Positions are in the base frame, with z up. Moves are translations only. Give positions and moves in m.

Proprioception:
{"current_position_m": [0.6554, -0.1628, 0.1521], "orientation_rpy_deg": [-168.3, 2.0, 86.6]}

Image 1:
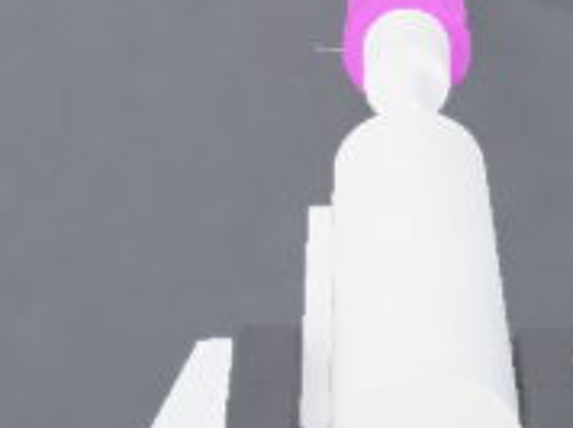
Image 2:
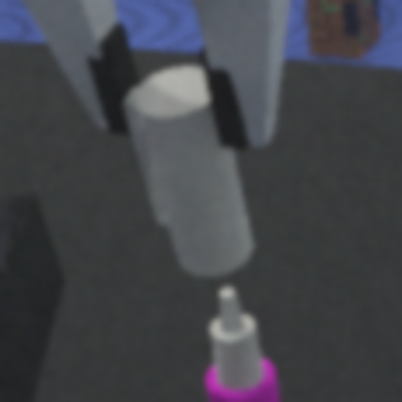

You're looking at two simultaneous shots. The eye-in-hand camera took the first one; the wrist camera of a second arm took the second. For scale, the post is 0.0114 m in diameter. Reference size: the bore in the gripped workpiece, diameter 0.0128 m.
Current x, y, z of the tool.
[0.6554, -0.1628, 0.1521]
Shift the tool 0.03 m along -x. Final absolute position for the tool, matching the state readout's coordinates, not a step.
[0.6254, -0.1628, 0.1521]
